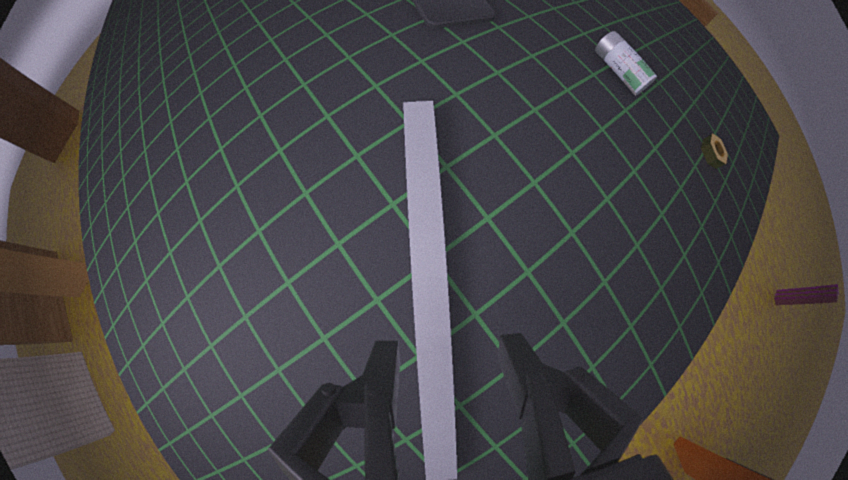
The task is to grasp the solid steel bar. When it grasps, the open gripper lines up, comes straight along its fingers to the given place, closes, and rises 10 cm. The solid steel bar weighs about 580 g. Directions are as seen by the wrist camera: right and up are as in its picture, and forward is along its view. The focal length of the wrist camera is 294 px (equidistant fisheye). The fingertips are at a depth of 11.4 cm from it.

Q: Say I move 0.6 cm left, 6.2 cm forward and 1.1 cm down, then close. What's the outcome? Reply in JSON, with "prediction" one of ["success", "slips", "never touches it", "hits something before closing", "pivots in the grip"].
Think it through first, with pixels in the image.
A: Open fingertips: (397, 332) and (463, 329)
Their height above the table: 1.0 cm
Way in: clear.
The fingers overlap it by 0.7 cm from their tips.
Width at the pads: 2.1 cm
Once gripped, the pads press on it head-on.
Weight: about 580 g
Center of mass: (430, 293)
The pads can hold that.
Answer: {"prediction": "success"}

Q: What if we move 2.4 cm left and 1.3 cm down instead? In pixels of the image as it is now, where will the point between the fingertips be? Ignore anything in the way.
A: (391, 379)
